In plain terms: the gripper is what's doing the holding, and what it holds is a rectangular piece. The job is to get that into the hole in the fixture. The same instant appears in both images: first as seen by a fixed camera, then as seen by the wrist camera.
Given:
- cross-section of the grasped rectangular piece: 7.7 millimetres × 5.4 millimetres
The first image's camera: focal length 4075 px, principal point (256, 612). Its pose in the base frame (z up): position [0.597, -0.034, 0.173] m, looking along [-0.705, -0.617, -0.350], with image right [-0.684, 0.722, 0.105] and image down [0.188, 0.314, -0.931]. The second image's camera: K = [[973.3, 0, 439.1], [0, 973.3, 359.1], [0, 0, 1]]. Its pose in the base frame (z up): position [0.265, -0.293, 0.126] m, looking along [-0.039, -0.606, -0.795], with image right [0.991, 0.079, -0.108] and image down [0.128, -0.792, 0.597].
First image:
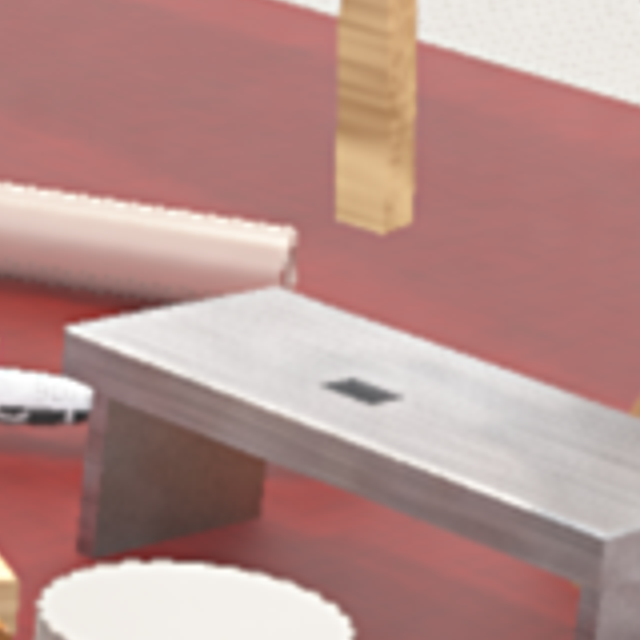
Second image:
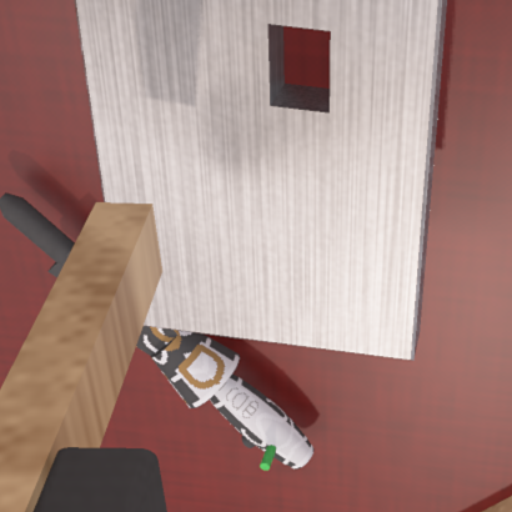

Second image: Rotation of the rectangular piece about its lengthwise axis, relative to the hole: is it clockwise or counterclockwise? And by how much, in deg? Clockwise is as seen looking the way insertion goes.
counterclockwise, 2 degrees
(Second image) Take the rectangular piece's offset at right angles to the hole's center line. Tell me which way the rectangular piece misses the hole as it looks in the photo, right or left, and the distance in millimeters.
Left, 14.4 millimeters
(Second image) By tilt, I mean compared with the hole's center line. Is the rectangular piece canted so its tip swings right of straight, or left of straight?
Left
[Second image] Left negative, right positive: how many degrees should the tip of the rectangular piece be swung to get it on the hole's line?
8°
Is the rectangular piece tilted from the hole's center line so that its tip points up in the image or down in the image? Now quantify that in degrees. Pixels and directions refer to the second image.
up, 1 degree
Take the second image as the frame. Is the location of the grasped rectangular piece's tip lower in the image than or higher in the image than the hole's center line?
lower
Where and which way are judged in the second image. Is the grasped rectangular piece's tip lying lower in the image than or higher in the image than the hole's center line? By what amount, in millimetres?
lower, 11.5 mm
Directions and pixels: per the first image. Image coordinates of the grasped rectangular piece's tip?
(373, 221)
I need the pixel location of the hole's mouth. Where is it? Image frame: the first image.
(361, 391)
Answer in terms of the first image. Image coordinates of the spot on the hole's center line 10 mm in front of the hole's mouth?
(371, 311)
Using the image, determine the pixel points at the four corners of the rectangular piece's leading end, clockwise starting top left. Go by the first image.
(335, 219), (364, 208), (412, 223), (383, 235)
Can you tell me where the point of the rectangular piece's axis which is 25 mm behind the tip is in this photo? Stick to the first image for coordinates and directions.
(377, 25)
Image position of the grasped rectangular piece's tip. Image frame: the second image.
(130, 236)
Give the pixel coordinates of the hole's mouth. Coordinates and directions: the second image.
(299, 69)
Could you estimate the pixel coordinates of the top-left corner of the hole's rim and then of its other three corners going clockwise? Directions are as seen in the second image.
(267, 23), (330, 31), (329, 113), (270, 106)
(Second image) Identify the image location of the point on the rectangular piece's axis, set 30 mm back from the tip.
(42, 442)
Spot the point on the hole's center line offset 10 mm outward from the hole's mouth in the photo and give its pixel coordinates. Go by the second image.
(276, 107)
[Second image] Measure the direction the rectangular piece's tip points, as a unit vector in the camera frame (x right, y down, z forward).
[-0.03, -0.61, 0.79]
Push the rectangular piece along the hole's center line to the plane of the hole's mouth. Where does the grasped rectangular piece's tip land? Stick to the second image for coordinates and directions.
(182, 165)
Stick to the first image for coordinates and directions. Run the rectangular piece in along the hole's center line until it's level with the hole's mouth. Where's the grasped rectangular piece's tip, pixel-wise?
(358, 346)
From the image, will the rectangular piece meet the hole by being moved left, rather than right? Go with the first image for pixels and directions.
No
